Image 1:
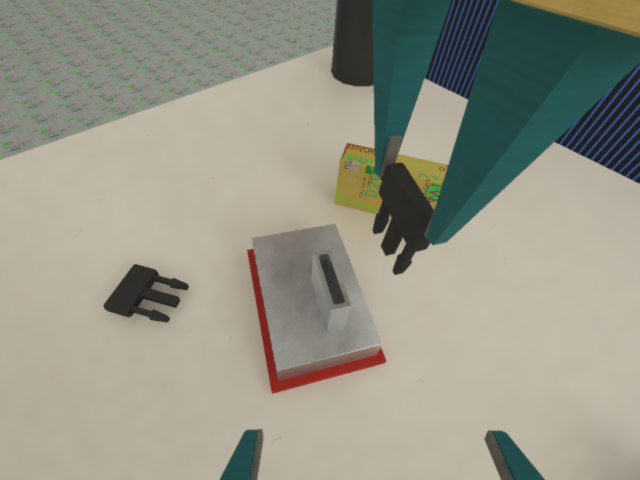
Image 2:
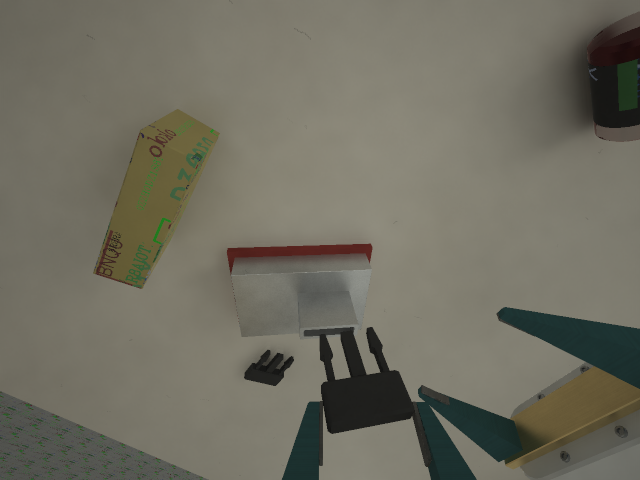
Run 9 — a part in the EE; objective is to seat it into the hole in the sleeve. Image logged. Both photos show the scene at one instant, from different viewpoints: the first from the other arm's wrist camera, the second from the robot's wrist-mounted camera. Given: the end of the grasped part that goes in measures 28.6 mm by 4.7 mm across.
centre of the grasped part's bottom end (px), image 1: (387, 250)
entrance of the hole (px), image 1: (331, 277)
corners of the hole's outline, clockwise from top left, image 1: (317, 255), (328, 253), (345, 302), (334, 305)
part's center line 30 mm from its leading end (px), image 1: (406, 208)
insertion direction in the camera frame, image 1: [-0.06, 0.61, 0.79]
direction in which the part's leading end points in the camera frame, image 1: [-0.07, 0.56, 0.82]
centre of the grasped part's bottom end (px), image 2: (346, 333)
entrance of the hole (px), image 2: (329, 331)
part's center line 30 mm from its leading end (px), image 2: (364, 397)
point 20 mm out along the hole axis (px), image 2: (334, 363)
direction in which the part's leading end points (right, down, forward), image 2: [-0.17, -0.55, 0.82]
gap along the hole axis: 21 mm
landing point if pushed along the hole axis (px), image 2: (338, 301)
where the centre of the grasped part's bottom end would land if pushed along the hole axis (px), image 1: (378, 274)
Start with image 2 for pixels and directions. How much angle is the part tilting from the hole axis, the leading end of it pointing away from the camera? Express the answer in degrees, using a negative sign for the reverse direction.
-0.6
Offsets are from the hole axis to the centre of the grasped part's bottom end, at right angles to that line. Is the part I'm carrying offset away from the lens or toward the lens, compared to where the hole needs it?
It's offset toward the lens.
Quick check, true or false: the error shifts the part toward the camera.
True
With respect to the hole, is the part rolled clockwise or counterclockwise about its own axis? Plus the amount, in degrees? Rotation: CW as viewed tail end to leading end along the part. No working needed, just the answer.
counterclockwise, 2.6 degrees
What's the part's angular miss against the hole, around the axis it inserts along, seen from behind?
2.6 degrees counterclockwise
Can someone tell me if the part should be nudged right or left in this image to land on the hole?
It should be nudged left.
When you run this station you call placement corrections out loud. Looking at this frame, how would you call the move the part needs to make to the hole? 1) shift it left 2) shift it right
1
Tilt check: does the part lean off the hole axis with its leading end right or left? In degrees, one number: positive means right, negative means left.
-3.1
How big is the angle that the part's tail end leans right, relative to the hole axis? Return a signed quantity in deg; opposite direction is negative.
3.1
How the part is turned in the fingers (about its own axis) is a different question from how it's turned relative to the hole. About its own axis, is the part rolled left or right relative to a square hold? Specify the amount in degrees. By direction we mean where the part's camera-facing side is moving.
right, 0.2 degrees
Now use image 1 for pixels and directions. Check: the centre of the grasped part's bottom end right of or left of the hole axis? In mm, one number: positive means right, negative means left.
23
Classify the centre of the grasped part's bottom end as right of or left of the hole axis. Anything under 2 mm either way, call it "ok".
right
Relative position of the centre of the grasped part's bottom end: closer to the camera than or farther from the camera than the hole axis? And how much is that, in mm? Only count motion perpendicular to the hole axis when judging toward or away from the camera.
farther, 10 mm
